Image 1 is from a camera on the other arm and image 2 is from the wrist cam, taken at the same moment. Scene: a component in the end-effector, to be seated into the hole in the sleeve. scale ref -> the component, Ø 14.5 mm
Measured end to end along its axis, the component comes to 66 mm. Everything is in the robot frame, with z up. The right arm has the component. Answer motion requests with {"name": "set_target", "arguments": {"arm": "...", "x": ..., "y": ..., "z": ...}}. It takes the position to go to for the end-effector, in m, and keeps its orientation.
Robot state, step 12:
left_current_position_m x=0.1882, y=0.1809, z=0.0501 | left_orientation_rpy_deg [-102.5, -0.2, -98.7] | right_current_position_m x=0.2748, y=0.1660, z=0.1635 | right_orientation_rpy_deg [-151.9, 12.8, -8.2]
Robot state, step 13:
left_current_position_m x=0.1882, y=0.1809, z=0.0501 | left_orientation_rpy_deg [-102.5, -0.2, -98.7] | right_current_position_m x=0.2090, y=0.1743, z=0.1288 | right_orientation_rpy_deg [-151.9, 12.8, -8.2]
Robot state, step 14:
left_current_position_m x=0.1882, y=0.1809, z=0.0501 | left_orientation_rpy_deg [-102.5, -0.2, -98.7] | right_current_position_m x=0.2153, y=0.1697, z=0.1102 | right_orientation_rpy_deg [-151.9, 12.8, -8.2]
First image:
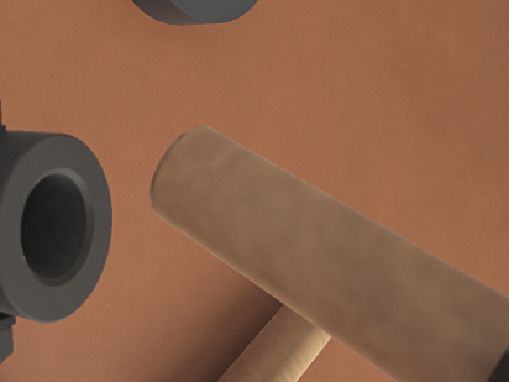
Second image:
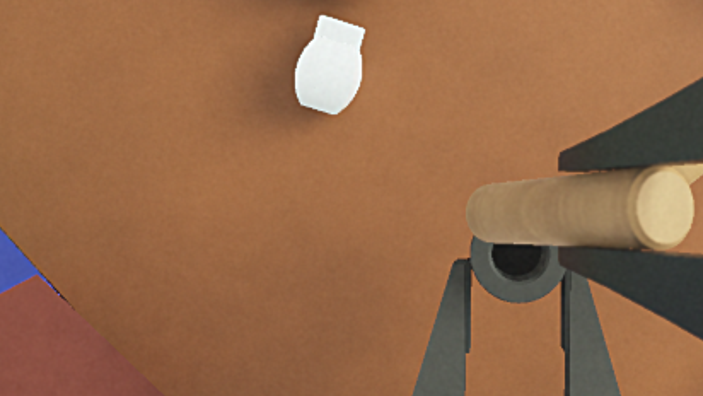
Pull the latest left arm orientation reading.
[-102.5, -0.2, -98.7]
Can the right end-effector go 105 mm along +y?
{"name": "set_target", "arguments": {"arm": "right", "x": 0.2153, "y": 0.2747, "z": 0.1102}}
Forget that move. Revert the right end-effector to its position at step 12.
{"name": "set_target", "arguments": {"arm": "right", "x": 0.2748, "y": 0.1660, "z": 0.1635}}
